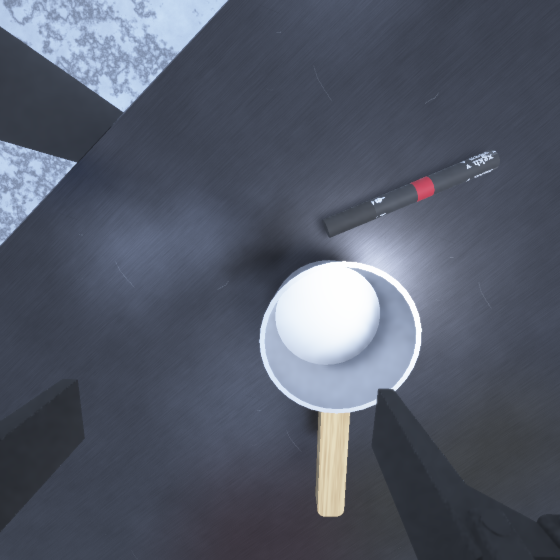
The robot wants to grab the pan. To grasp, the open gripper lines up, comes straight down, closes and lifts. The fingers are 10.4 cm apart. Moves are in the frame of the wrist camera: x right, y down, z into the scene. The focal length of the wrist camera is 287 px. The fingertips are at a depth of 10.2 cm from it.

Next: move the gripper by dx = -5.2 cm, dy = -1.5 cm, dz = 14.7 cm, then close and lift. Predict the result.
A finger hits the pan on the way in.

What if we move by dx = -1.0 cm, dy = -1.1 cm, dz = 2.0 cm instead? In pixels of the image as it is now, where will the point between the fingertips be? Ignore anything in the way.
[212, 367]

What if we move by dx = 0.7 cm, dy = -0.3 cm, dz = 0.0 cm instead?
[248, 405]

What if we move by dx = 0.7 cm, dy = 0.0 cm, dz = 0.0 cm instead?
[247, 414]

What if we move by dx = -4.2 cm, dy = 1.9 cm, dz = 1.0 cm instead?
[125, 450]

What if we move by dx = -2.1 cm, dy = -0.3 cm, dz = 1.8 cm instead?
[186, 387]

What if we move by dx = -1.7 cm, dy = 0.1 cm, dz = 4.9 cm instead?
[212, 371]

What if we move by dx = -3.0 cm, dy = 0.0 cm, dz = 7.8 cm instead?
[202, 356]

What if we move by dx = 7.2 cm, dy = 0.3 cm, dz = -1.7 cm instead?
[462, 451]
